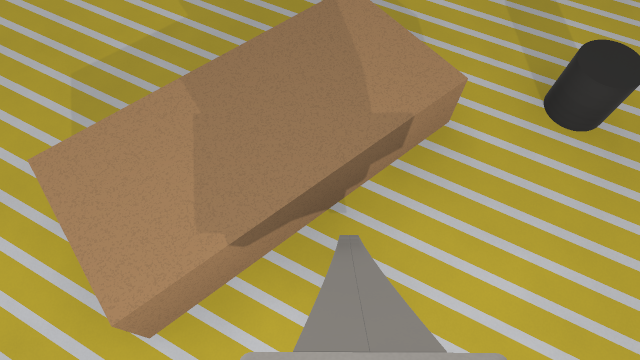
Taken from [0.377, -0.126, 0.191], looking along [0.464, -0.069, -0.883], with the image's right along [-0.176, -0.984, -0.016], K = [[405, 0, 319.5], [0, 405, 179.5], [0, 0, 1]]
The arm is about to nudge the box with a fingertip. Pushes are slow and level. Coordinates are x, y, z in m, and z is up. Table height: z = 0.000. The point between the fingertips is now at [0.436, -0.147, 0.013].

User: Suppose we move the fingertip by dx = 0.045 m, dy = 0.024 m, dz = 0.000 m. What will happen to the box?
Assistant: It slides along with almost no turn.

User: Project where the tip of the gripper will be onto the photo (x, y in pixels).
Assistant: [283, 166]

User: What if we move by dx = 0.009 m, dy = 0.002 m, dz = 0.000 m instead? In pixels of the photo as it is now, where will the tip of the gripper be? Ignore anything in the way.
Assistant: [339, 224]

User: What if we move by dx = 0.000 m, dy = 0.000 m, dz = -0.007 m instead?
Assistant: [347, 246]

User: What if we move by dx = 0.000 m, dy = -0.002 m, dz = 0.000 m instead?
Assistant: [353, 240]
